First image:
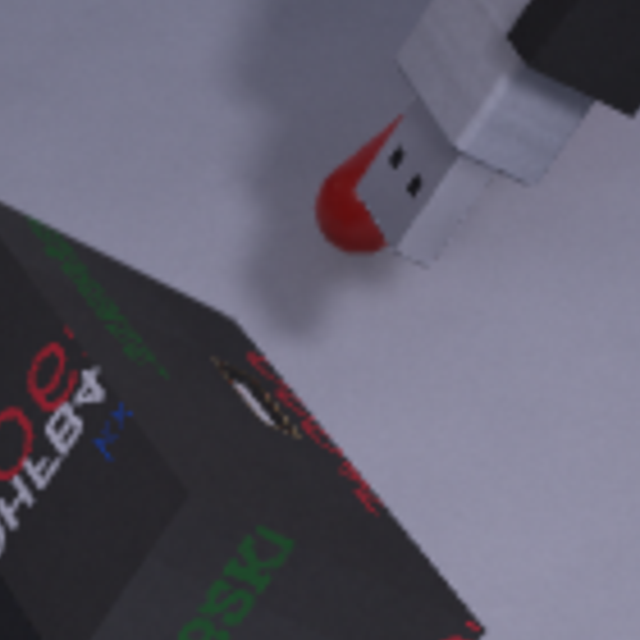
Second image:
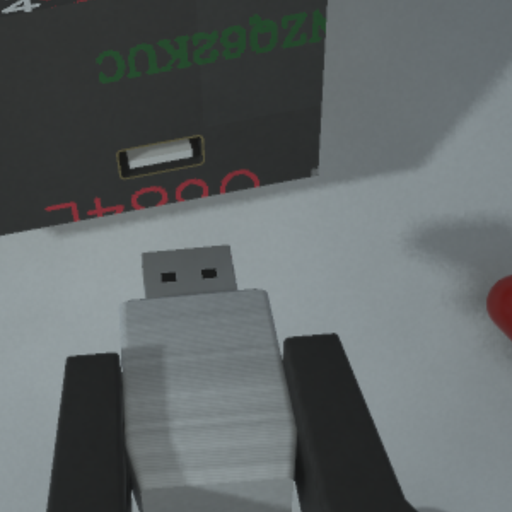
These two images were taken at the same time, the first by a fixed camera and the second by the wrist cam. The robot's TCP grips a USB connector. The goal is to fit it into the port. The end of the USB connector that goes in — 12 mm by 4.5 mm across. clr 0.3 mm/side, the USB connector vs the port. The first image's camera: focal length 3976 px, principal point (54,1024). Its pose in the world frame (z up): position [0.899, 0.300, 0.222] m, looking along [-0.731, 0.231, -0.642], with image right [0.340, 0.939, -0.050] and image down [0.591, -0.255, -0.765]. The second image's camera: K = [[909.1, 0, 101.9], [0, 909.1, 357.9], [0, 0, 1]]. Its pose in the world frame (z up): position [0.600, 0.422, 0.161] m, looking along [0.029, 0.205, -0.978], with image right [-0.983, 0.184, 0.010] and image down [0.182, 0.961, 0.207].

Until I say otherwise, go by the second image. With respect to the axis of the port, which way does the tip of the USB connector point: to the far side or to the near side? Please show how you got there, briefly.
If it were straight, the USB connector would be seen about 45° from end-on
It's seen about 41° from end-on
Its back end leans 45 - 41 = 4° to the near side, so its tip points to the far side
Final answer: Far side
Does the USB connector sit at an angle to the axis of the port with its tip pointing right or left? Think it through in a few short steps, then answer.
Tip at (185,260)
30 mm back along its center line: (207,431)
If it were straight, that would be at (232,438)
The difference has a component of 22.2 px left
At about 8.78 px/mm, that's 22.2 / 8.78 = 2.5 mm
Its back end leans asin(2.5 / 30) = 5° that way, so its tip points right
Final answer: Right
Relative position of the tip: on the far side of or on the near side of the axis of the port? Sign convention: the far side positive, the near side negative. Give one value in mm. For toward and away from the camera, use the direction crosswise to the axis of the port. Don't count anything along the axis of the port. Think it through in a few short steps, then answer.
The second image: tip at (185,260), port at (160,157)
The first image: tip at (390,229), port at (255,397)
Let g be the gap along the axis, d the offset away from the second image's camera, and s the offset to the right in the second image
s ≈ -0.3 mm
In the second image it looks 14.1 mm out along the axis: 0.62 g + 0.78 d = 14.1
In the first image it looks 20.2 mm out along the axis: 0.98 g + 0.14 d + 0.16 s = 20.2
Solving: g = 20.4 mm, d = 1.9 mm
Final answer: 1.9
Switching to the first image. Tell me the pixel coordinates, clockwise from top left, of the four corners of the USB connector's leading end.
(352,189), (389,205), (429,270), (392,253)
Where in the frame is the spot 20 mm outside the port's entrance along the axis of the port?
(373,225)
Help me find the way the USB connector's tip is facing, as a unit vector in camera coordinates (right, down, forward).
[-0.51, 0.72, 0.47]
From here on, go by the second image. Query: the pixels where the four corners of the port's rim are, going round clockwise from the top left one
(117,151), (201,135), (203,162), (121,178)
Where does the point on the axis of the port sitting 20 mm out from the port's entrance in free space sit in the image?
(185,248)
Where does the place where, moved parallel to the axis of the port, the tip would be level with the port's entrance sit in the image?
(161,167)
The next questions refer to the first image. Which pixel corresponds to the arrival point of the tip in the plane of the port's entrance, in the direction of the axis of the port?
(270,405)
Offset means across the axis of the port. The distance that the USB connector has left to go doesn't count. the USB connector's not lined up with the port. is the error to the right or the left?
to the right
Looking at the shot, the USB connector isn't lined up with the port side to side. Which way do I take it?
Left
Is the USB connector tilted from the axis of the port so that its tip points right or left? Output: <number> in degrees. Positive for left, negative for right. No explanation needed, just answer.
0
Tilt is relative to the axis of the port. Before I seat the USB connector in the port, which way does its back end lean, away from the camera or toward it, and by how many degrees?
Toward the camera, by 7 degrees.
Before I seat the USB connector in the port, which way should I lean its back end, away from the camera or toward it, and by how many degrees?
Away from the camera, by 7 degrees.
